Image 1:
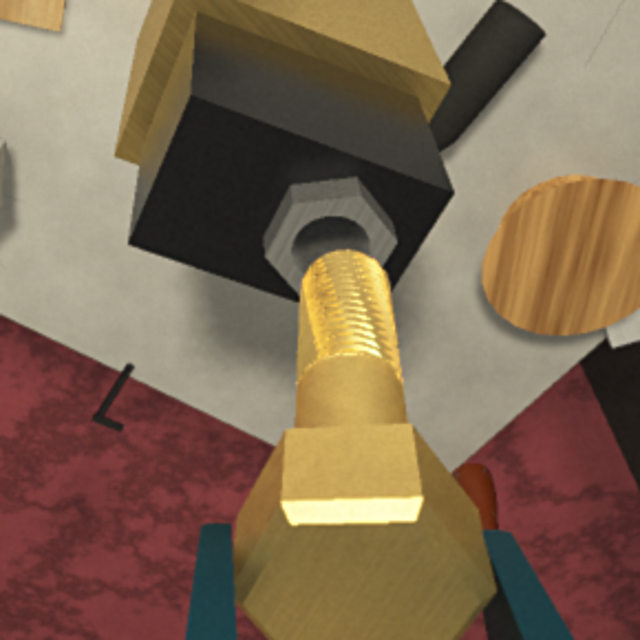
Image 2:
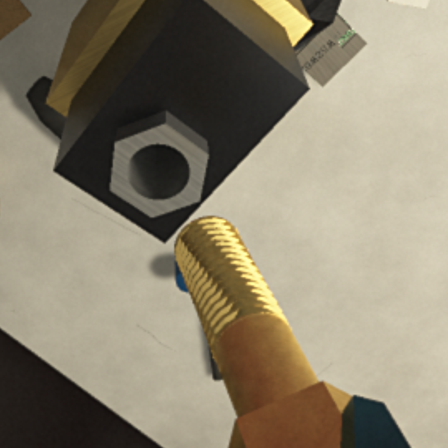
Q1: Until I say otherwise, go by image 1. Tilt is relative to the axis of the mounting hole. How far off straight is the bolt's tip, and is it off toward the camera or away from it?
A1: 11°, away from the camera
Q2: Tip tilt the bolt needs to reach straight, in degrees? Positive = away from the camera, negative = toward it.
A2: -11°
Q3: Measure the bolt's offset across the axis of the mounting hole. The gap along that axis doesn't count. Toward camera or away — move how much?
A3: 14.2 mm away from the camera.
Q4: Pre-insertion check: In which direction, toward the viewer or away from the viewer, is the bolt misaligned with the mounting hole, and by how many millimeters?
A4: Toward the viewer, 14.2 mm
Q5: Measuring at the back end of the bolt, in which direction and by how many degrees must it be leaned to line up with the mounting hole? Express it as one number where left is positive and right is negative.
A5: -3°
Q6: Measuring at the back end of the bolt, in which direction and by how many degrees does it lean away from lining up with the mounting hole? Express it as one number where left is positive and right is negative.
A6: +3°
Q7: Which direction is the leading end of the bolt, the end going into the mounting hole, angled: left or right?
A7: right
